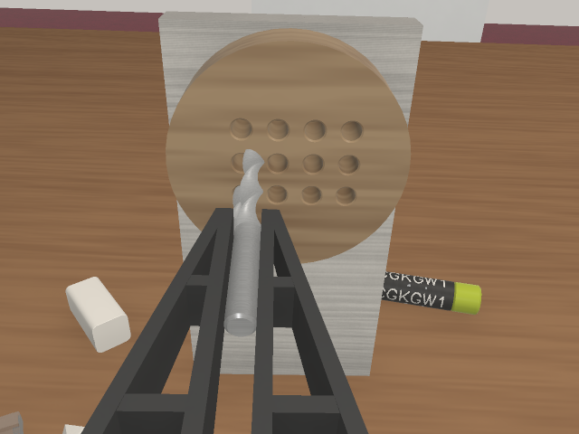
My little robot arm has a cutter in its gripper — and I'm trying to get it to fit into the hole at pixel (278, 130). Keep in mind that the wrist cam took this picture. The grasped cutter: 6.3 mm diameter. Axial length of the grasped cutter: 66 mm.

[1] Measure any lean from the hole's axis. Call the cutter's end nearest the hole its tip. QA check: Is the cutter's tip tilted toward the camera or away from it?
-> The tip is tilted 4° toward the camera.
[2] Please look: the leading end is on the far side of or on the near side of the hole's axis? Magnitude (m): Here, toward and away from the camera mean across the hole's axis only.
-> far side, 0.0021 m
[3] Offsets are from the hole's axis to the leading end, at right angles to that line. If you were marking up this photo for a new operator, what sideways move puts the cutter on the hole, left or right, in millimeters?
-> Right, 6.6 mm
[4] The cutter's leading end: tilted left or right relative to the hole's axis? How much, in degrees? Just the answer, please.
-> left, 1°
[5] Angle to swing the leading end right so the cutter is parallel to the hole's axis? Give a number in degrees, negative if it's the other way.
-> 1
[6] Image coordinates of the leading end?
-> [254, 156]
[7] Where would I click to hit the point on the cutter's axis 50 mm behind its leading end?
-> [245, 269]
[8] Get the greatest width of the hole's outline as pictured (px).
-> 21 px
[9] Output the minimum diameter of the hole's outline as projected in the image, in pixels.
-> 19 px
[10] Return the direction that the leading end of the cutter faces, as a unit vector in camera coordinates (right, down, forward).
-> [-0.02, -0.58, 0.82]
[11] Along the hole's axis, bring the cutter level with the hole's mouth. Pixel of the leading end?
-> [256, 134]
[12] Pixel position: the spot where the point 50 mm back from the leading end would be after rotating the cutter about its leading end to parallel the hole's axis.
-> [241, 256]
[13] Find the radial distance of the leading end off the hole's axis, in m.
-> 0.0069 m
